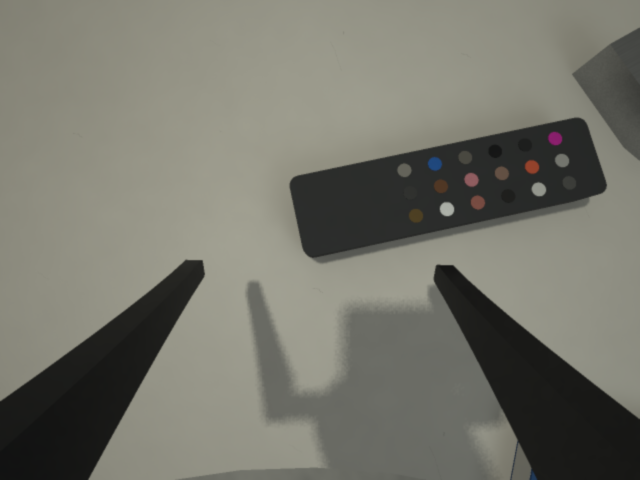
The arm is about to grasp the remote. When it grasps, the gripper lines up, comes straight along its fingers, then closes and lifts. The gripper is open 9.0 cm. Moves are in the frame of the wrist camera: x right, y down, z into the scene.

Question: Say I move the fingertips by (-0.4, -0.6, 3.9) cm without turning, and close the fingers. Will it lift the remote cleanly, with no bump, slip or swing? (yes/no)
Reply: no

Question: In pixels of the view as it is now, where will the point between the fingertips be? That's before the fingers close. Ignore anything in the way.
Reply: (312, 249)
